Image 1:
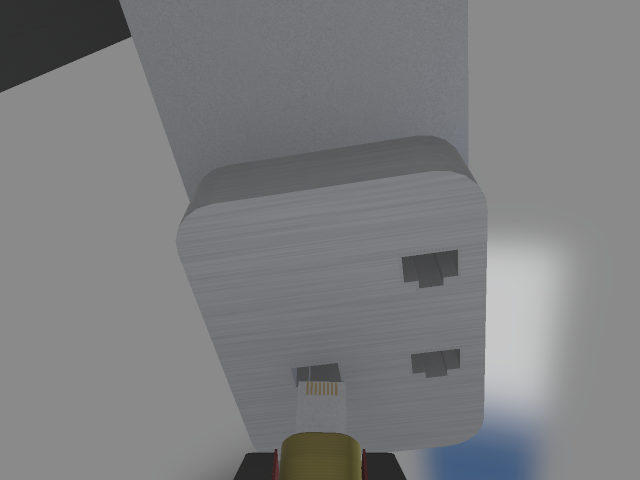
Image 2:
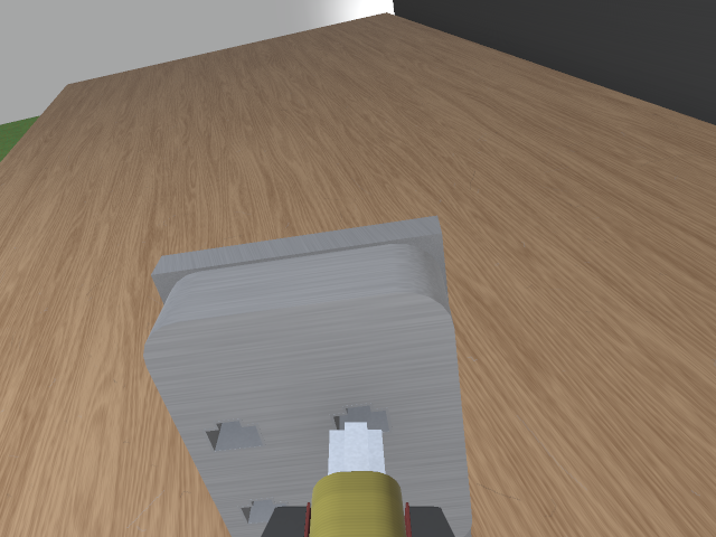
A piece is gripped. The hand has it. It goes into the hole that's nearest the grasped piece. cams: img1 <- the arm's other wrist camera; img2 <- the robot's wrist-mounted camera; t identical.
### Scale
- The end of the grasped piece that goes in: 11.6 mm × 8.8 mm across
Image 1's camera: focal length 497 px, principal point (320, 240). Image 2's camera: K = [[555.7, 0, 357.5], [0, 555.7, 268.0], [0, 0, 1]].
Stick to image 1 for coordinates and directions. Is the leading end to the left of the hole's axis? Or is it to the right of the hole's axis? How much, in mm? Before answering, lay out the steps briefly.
Leading end at (322, 388), hole at (316, 375)
Gap along the axis ≈ 4.6 mm
Pushed straight in, it lands at (321, 374)
Its miss has a component of 5.4 px to the right
Scale that way ≈ 3.87 px/mm
Offset = 5.4 / 3.87 = 1.4 mm
Answer: Right, 1.4 mm

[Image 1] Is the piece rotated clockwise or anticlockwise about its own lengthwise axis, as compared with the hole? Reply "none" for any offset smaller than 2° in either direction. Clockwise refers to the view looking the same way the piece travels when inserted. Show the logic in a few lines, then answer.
Across its leading end, its midline runs from (298, 388) to (345, 388)
Matched to the hole, that would run from (299, 390) to (344, 386)
So it's rolled about 9° clockwise
Answer: Clockwise

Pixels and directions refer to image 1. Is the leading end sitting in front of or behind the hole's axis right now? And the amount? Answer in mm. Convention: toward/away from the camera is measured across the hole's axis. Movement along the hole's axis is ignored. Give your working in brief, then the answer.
Image 1: leading end at (322, 388), hole at (316, 375)
Image 2: leading end at (355, 440), hole at (361, 423)
Let g be the gap along the axis, d the offset away from image 1's camera, and s the offset to the right in image 1
s ≈ 1.4 mm
In image 1 it looks 3.2 mm out along the axis: 0.74 g + 0.67 d = 3.2
In image 2 it looks 3.6 mm out along the axis: 0.75 g - 0.66 d - 0.01 s = 3.6
Solving: g = 4.6 mm, d = -0.3 mm
Answer: In front, 0.3 mm

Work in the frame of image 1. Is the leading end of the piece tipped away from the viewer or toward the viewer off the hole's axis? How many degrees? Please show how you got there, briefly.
Leading end at (322, 388)
20 mm back along its center line: (320, 467)
If it were straight, that would be at (322, 461)
The difference has a component of 6.9 px away from the viewer
At about 2.73 px/mm, that's 6.9 / 2.73 = 2.5 mm
Its tail end leans asin(2.5 / 20) = 7° that way, so its leading end points toward the viewer
Answer: Toward, 7°

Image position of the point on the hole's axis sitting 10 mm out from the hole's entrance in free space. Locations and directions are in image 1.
(316, 406)

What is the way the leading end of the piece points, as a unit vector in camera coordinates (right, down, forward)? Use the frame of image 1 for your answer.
[0.02, -0.64, 0.77]

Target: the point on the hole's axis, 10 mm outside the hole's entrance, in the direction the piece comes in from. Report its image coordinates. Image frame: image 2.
(362, 459)

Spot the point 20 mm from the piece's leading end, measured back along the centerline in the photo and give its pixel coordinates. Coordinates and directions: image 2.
(357, 514)

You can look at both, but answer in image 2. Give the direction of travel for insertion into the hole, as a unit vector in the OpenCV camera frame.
[0.00, -0.54, 0.84]

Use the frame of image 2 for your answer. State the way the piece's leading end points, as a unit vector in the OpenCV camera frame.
[-0.02, -0.43, 0.90]

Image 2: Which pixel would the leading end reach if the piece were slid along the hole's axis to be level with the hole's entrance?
(355, 424)

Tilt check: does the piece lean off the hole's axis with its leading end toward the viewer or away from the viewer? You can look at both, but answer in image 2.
Away

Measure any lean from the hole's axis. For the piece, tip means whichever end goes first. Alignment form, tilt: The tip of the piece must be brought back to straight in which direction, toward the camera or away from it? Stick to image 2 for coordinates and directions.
The tip must be brought back 7° toward the camera.

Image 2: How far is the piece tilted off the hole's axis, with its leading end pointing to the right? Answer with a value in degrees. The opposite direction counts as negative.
-1

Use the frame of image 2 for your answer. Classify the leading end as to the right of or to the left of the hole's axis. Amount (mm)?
Left, 1.4 mm

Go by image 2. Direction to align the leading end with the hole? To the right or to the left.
Right
